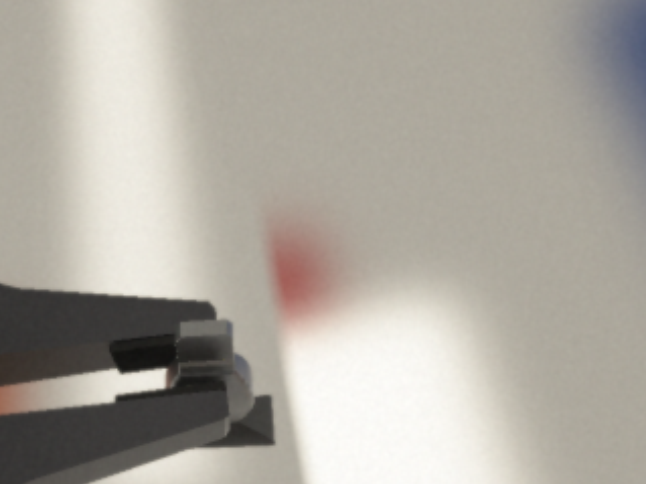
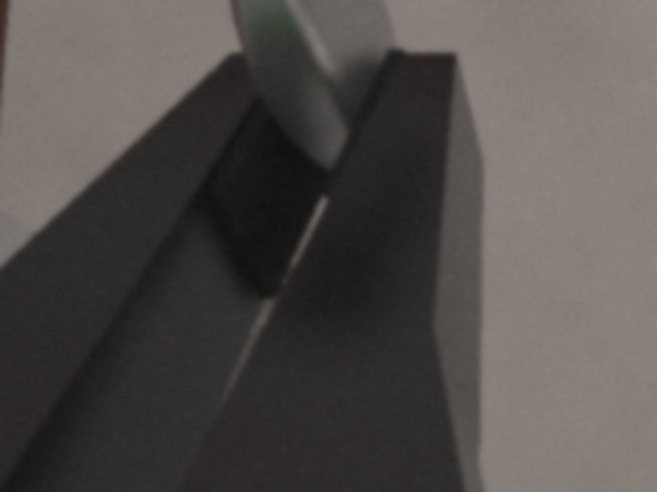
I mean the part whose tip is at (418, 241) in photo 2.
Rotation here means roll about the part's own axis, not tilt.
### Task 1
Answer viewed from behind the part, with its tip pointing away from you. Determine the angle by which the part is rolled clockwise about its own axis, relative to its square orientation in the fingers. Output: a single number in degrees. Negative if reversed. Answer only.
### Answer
-5

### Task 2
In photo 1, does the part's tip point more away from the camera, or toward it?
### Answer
Toward

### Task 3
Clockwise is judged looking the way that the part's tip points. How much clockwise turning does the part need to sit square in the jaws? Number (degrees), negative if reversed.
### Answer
5
